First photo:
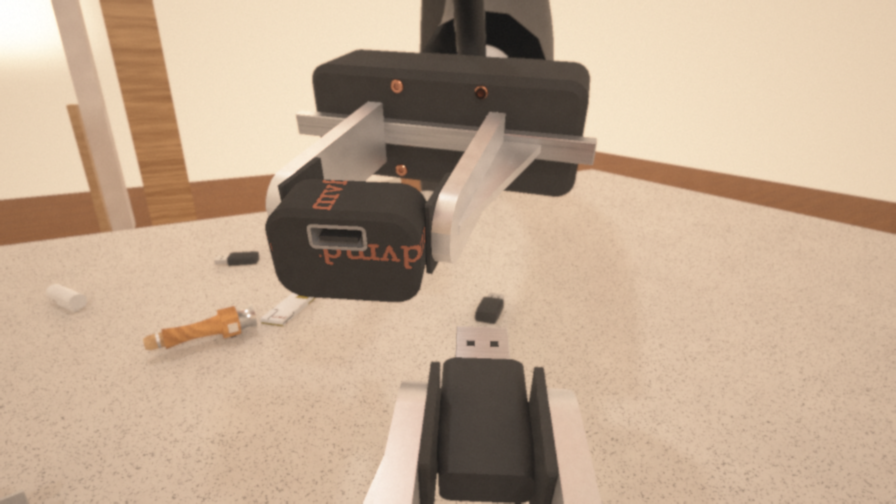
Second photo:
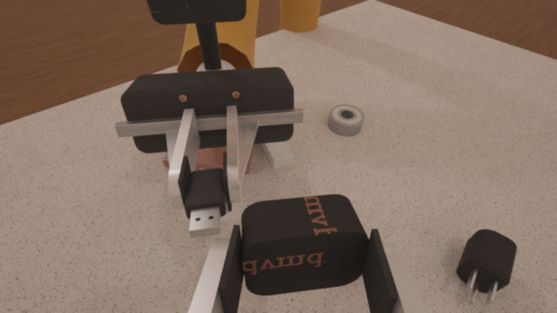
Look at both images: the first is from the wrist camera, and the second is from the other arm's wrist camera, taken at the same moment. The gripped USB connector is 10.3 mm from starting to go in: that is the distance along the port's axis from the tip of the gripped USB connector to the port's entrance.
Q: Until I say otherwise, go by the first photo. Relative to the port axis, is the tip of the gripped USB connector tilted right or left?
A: Left

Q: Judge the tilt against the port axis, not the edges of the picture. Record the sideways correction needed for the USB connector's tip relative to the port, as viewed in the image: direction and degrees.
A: Right, 2°

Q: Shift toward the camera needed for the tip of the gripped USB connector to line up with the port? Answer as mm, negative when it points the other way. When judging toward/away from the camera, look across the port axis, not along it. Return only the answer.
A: 9.2

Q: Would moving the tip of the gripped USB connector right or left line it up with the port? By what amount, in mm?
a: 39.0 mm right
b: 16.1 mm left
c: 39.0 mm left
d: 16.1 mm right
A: c

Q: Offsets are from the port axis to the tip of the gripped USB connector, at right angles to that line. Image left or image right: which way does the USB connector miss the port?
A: Image right

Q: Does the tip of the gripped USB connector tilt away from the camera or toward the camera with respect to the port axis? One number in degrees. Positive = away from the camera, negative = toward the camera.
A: 1

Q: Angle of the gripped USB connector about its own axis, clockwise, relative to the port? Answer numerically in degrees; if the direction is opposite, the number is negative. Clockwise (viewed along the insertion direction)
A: 0
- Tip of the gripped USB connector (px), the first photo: (481, 333)
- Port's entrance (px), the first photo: (337, 237)
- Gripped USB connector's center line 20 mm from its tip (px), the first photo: (483, 402)
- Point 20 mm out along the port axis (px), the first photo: (308, 289)
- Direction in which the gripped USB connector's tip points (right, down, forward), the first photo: [0.04, -0.55, 0.83]
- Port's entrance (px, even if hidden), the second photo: (298, 208)
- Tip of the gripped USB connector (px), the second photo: (204, 232)
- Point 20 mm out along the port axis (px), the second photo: (289, 174)
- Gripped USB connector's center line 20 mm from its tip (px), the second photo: (206, 199)
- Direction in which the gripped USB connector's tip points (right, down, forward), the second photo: [0.17, 0.55, -0.82]
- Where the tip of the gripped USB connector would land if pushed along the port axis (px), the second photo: (202, 254)
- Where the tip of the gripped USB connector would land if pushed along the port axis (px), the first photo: (482, 305)

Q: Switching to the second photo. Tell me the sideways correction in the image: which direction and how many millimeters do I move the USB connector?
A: Right, 34.9 mm
